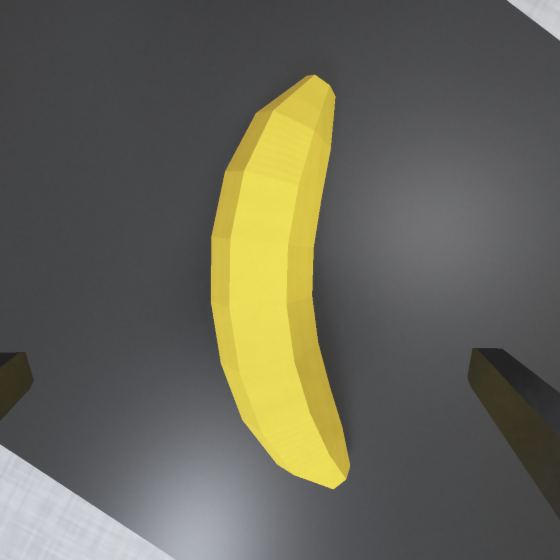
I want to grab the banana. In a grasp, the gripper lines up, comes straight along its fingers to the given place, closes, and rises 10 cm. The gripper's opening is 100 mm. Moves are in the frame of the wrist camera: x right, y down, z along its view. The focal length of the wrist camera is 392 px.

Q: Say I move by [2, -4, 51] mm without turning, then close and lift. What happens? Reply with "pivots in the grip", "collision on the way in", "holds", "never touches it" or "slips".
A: holds

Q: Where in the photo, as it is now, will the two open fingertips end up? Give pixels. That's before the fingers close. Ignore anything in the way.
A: [125, 324] and [404, 321]

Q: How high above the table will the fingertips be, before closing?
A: 13 mm

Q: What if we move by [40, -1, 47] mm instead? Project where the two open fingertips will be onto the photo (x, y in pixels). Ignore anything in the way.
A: [229, 333] and [518, 330]
